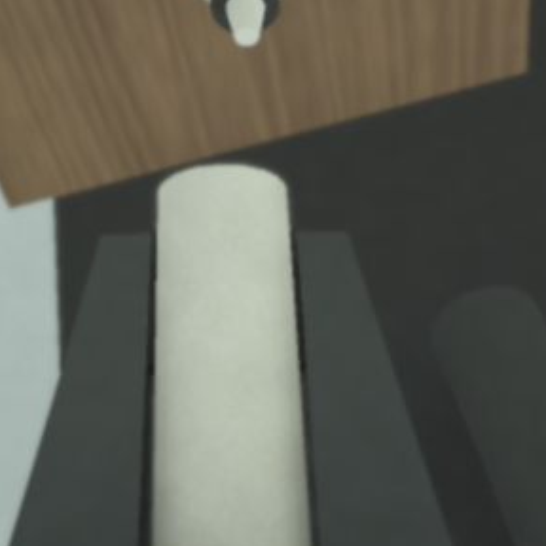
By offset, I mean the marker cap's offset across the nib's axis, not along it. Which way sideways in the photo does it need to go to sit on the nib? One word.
right
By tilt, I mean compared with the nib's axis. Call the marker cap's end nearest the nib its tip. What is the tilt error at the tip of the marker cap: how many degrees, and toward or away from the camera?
17° toward the camera
